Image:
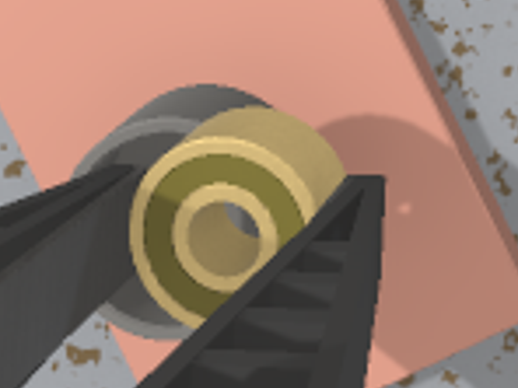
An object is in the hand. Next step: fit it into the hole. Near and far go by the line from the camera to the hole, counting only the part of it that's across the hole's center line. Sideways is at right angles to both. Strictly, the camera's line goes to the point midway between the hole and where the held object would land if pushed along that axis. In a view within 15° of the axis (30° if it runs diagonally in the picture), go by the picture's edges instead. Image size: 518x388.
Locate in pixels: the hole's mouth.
(169, 231)
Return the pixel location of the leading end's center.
(259, 201)
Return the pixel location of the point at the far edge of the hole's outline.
(106, 304)
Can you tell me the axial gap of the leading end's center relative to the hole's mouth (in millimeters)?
1.2
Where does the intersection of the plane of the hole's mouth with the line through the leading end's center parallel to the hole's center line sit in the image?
(263, 196)
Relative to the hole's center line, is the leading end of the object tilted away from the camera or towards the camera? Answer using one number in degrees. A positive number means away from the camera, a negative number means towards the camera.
-4
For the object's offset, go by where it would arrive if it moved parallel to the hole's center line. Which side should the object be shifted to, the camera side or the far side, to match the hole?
The far side, 10.8 mm.
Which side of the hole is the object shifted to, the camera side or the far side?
The camera side, 10.8 mm.
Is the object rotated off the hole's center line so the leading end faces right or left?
Right
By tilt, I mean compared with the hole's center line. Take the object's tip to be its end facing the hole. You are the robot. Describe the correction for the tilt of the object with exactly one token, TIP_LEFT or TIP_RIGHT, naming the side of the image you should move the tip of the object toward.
TIP_LEFT
